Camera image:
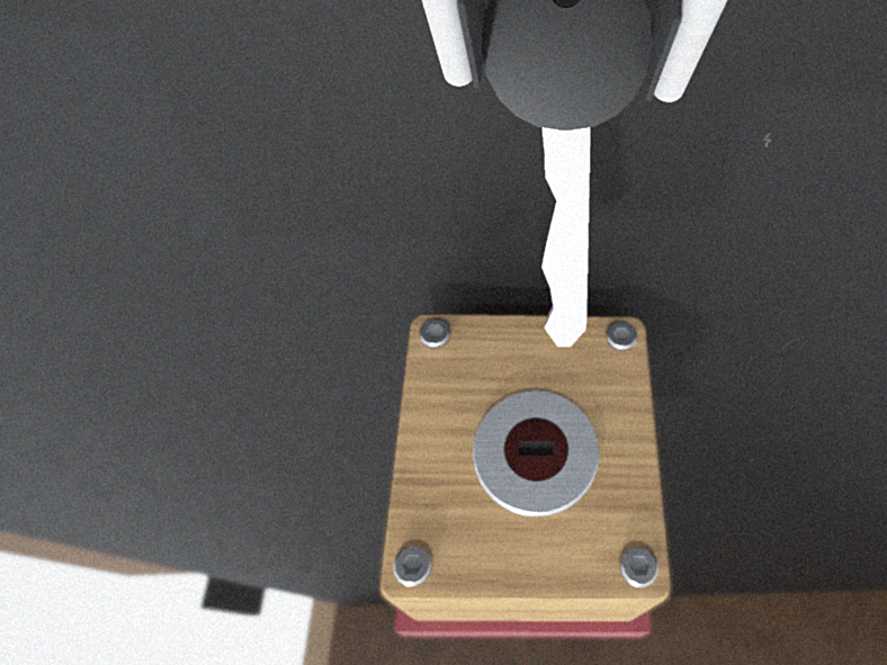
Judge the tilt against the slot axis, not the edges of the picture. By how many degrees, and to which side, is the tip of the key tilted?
6° to the right
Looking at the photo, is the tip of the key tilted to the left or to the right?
To the right.
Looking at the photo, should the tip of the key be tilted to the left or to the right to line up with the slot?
To the left.
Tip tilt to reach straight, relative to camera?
32° away from the camera.
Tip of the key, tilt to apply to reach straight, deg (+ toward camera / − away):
-32°
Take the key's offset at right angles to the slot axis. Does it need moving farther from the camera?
No.
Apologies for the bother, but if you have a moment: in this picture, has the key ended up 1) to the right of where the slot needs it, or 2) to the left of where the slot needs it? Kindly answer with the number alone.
1
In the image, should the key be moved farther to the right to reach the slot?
No
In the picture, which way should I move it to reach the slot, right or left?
left
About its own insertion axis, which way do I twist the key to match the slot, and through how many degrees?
Counterclockwise, through 4 degrees.
